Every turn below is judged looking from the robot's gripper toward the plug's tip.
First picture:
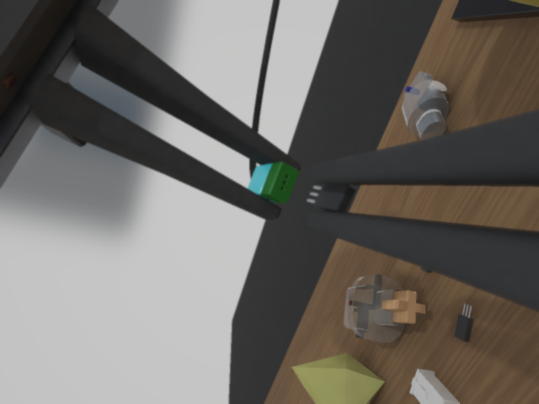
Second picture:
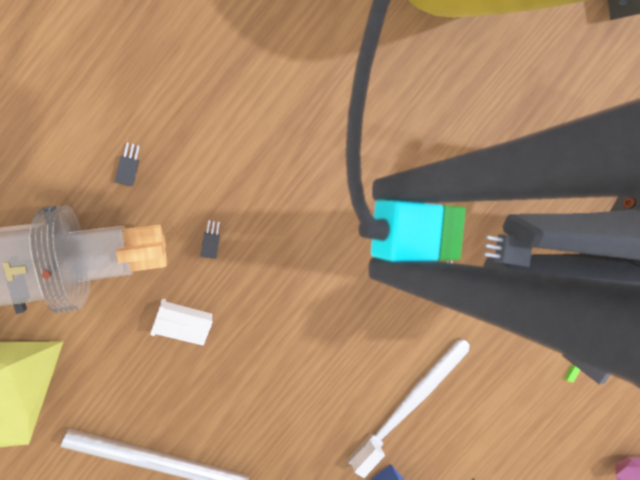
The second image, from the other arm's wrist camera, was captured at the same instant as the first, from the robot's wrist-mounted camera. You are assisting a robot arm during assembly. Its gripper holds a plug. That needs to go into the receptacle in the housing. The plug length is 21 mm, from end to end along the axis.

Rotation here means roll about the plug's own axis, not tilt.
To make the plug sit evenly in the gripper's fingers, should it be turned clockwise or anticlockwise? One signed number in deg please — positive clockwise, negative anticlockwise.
-23
